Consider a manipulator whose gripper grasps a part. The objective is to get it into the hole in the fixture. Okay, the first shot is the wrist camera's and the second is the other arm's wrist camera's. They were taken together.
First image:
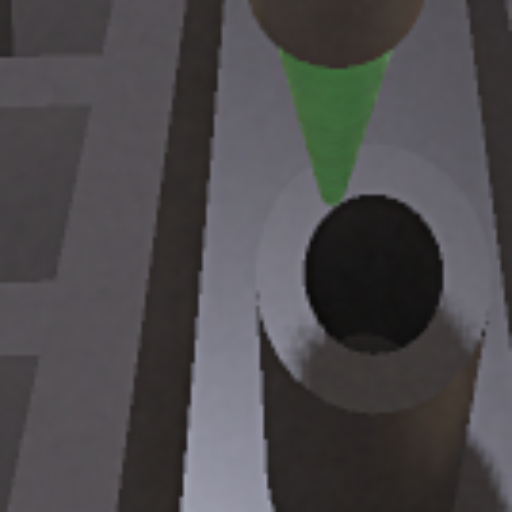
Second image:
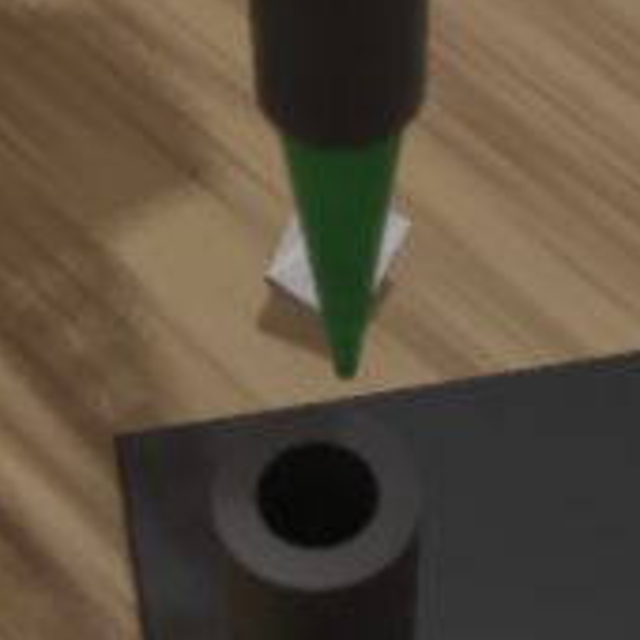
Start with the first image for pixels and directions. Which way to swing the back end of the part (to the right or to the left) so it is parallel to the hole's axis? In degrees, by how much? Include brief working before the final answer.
Tip at x=332, y=191
30 mm back along its center line: x=335, y=16
If it were straight, that would be at x=335, y=16
The difference has a component of 0.0 px to the right
At about 14.82 px/mm, that's 0.0 / 14.82 = 0.0 mm
Its back end leans asin(0.0 / 30) = 0° that way
Final answer: 0°

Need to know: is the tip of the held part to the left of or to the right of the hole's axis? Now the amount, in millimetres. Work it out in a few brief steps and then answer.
Tip at x=332, y=191, hole at x=373, y=271
Gap along the axis ≈ 18.0 mm
Pushed straight in, it lands at x=331, y=275
Its miss has a component of 42.5 px to the left
Scale that way ≈ 11.87 px/mm
Offset = 42.5 / 11.87 = 3.6 mm
Final answer: left, 3.6 mm

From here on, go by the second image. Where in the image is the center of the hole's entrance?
x=317, y=494

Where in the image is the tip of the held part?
x=345, y=371

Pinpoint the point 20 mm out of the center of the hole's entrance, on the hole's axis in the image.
x=311, y=379

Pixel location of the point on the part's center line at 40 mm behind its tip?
x=339, y=49

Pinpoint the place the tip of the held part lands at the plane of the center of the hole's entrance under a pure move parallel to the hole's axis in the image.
x=347, y=474
